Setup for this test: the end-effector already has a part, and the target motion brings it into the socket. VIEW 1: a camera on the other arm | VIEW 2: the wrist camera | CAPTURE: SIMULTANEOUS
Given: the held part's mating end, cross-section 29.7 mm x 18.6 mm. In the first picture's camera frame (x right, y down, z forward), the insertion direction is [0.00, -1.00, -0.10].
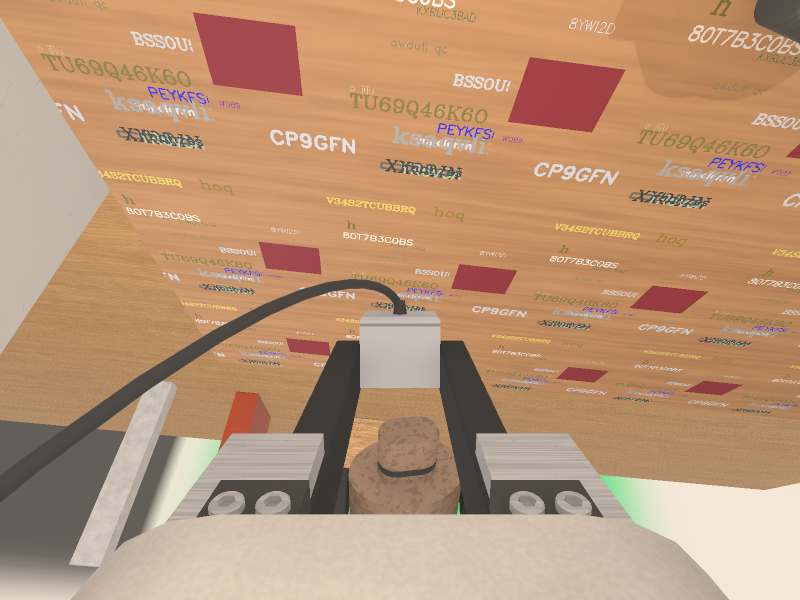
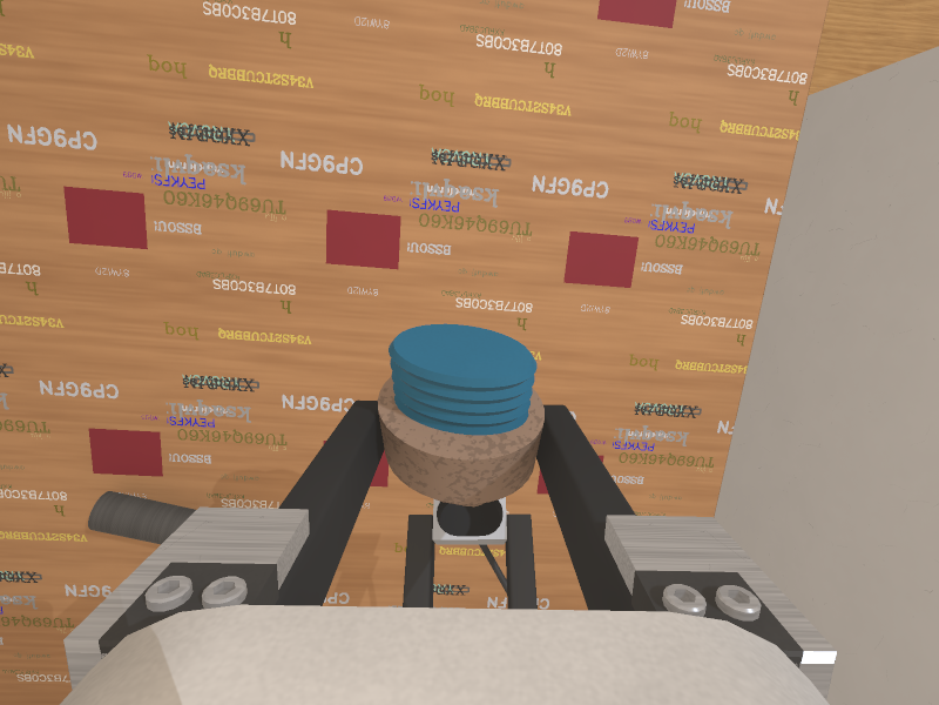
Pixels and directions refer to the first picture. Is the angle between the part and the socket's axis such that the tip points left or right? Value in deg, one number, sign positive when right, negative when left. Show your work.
Tip at (408, 429)
50 mm back along its center line: (404, 502)
If it were straight, that would be at (408, 528)
The difference has a component of 4.3 px left
At about 1.96 px/mm, that's 4.3 / 1.96 = 2.2 mm
Its tail end leans asin(2.2 / 50) = 3° that way, so its tip points right
Final answer: 3
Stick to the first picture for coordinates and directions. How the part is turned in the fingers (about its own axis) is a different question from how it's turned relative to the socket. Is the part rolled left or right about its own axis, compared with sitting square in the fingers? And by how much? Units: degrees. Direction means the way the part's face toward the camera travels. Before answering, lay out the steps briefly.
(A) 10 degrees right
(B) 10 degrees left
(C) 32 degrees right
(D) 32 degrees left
Across its tip, its midline runs from (380, 432) to (437, 427)
Square in the fingers, that would run from (379, 429) to (437, 430)
So it's rolled about 10° right
Final answer: A
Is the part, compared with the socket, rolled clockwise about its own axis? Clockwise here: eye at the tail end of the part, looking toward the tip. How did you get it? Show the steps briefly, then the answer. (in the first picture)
Across its tip, its midline runs from (380, 432) to (437, 427)
Matched to the socket, that would run from (379, 428) to (438, 430)
So it's rolled about 11° clockwise
Final answer: Yes
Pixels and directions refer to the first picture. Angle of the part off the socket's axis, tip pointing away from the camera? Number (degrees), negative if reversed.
-20
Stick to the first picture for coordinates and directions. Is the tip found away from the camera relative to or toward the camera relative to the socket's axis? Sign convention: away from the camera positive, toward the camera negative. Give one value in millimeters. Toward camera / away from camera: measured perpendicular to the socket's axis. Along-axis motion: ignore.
7.9
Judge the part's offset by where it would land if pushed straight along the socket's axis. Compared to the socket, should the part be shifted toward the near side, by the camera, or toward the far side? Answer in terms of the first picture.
Toward the near side, 7.9 mm.
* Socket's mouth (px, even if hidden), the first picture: (399, 380)
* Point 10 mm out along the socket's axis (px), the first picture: (399, 401)
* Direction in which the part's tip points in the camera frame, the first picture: [0.04, -0.90, -0.43]
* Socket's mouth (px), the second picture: (469, 513)
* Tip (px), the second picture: (458, 485)
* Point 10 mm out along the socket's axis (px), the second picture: (469, 510)
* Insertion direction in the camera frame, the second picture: [0.01, 0.43, 0.90]
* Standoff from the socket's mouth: 26.6 mm
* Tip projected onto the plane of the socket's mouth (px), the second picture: (460, 495)
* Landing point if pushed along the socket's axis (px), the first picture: (409, 375)
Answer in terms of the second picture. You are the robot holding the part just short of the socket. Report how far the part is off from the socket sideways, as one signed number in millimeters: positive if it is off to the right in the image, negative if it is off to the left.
-4.3 mm
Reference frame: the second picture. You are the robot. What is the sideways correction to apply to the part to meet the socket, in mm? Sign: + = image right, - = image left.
+4.3 mm
